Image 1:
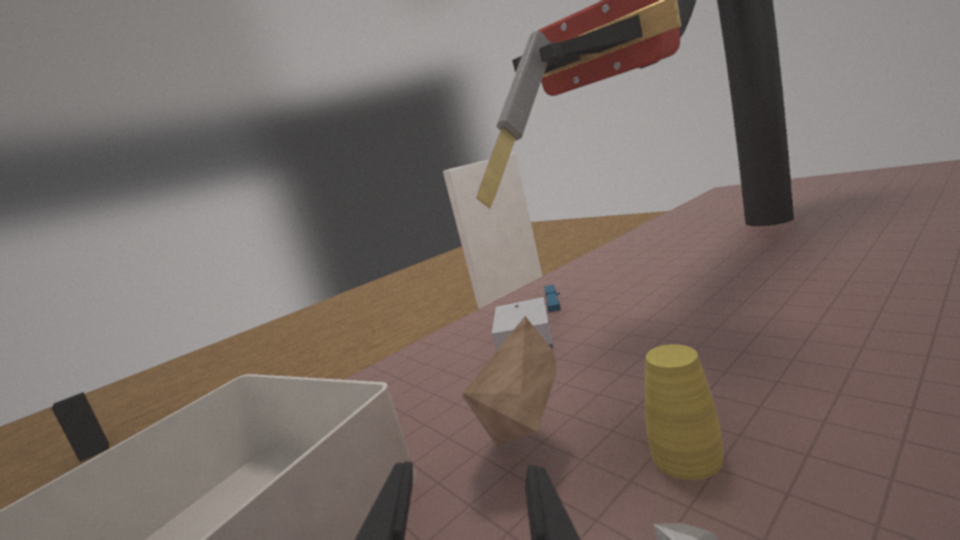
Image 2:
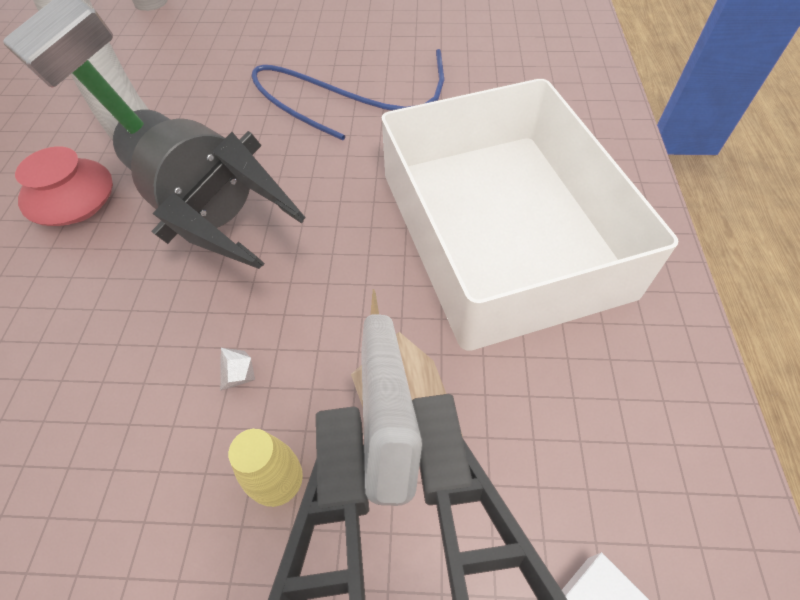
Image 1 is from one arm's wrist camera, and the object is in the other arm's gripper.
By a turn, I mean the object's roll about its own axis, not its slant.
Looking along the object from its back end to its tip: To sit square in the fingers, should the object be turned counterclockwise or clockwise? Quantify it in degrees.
12° counterclockwise
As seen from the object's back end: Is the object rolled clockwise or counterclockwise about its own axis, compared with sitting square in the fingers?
clockwise
